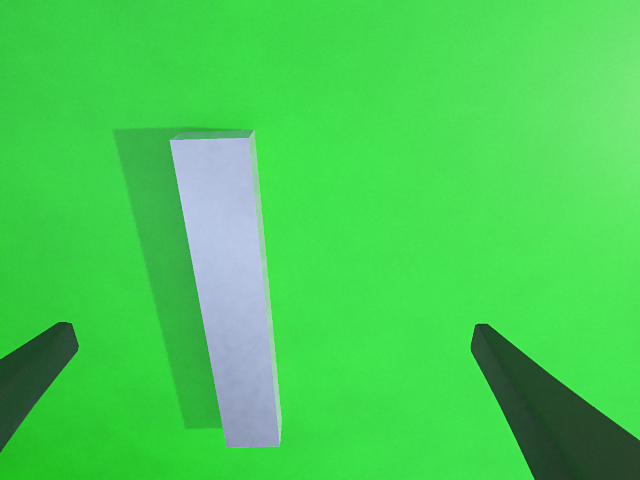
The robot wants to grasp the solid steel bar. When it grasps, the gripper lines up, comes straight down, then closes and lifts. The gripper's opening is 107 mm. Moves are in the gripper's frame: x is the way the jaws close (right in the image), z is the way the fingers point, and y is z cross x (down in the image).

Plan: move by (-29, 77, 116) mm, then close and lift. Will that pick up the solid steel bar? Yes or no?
Yes
